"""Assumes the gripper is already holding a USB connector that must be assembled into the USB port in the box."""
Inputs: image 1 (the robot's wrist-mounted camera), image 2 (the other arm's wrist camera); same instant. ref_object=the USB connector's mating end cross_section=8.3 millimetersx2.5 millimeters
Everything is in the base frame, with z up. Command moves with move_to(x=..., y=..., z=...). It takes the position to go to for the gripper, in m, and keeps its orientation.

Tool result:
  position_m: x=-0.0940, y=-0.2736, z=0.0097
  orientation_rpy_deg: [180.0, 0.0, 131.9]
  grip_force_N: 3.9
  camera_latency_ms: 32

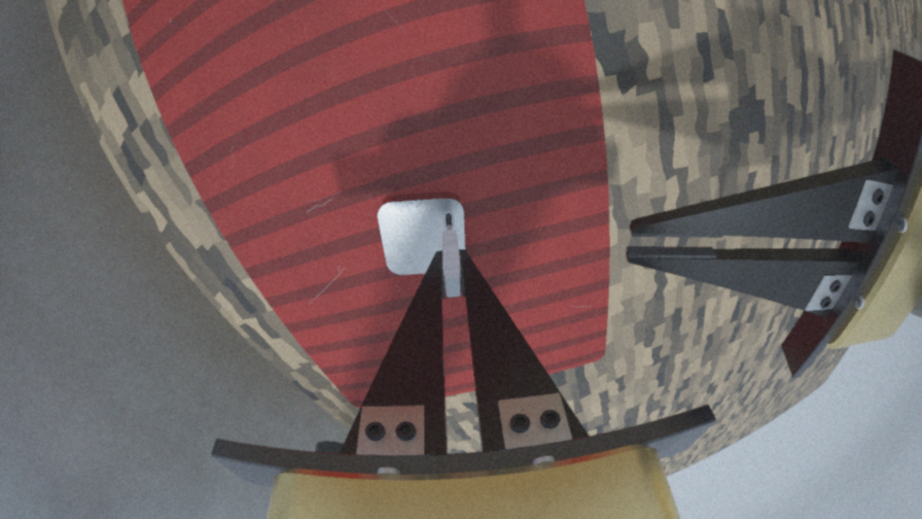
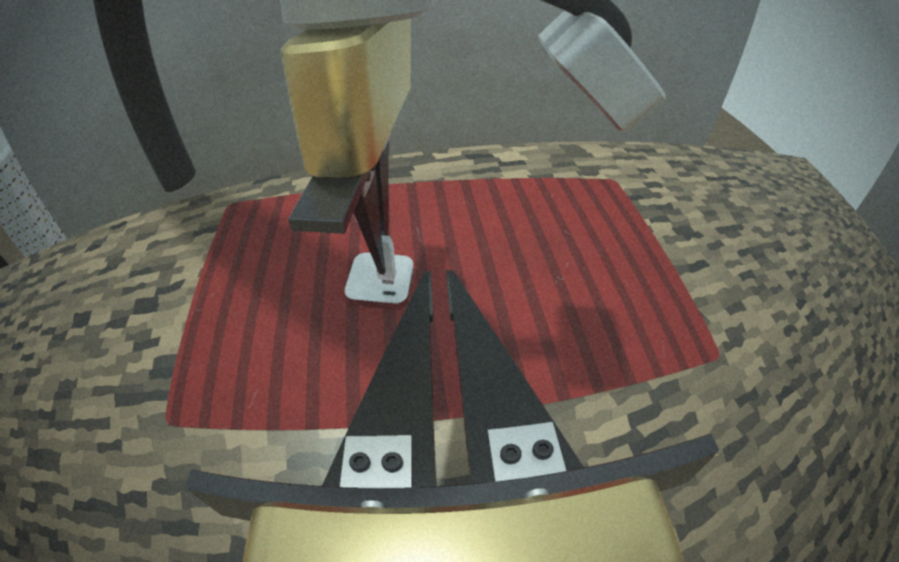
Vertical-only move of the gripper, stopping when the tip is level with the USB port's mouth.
move_to(x=-0.0940, y=-0.2736, z=-0.0017)
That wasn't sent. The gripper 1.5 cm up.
move_to(x=-0.0940, y=-0.2736, z=0.0247)
